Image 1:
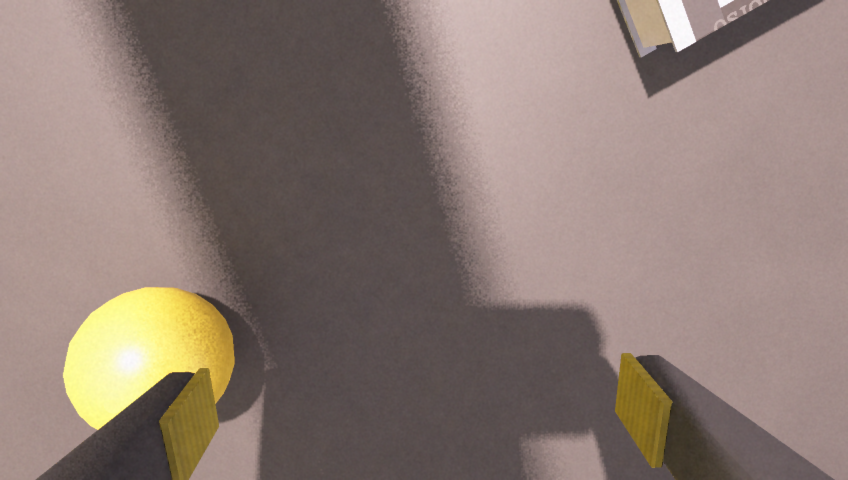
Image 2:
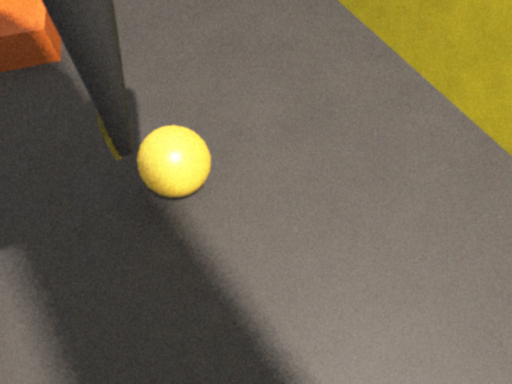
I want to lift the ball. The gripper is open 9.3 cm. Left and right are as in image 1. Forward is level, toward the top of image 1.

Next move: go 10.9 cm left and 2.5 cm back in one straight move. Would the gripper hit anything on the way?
No.
